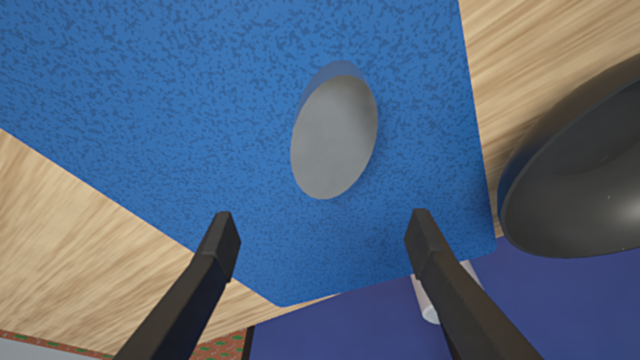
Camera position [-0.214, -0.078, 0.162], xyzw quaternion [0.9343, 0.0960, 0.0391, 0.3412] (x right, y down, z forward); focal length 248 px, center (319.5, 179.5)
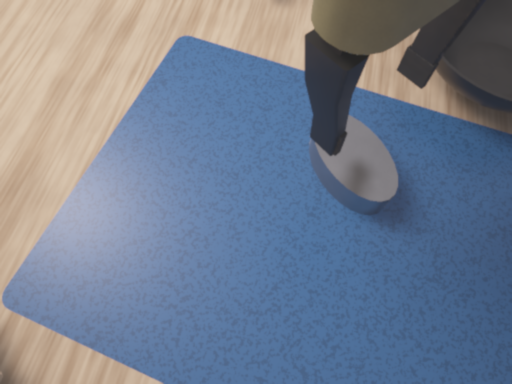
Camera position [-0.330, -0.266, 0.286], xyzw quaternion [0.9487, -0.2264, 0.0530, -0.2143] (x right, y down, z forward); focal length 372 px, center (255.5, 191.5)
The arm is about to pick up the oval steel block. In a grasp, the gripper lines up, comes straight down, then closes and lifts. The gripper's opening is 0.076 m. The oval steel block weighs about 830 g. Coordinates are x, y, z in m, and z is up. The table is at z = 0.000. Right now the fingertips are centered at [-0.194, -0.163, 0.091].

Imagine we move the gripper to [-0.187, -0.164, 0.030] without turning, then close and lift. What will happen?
The fingers miss it, and close on air.

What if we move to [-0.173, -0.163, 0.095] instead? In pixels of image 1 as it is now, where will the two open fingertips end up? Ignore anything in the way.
[282, 240] and [453, 237]

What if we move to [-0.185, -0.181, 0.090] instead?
[256, 250] and [408, 247]
